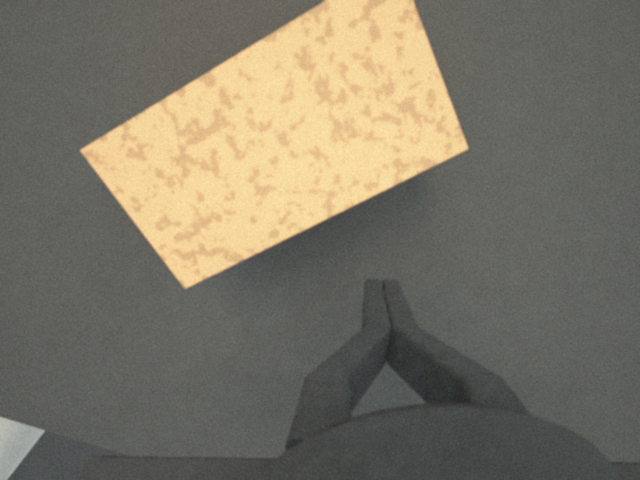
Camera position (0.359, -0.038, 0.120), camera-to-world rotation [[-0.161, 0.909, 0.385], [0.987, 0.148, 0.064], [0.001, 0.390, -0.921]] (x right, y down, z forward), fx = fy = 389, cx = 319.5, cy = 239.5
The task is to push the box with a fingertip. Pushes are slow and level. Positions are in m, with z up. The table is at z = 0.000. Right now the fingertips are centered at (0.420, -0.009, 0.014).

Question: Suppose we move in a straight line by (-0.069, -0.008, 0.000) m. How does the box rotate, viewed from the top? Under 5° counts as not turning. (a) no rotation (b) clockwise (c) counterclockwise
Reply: c
